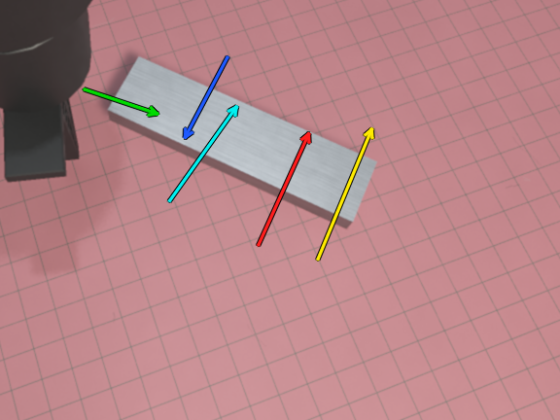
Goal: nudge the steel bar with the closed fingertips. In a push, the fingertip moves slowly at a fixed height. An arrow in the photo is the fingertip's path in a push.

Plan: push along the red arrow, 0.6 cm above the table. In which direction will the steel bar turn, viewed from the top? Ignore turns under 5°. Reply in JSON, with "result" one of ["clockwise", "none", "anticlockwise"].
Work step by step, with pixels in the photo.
The push goes from (258, 245) to (308, 133).
In the photo, it goes mostly up.
The center of mass is at (239, 140).
The push's line passes right of the center of mass.
Pushing up, right of the center of mass, turns it counterclockwise.
Answer: {"result": "anticlockwise"}
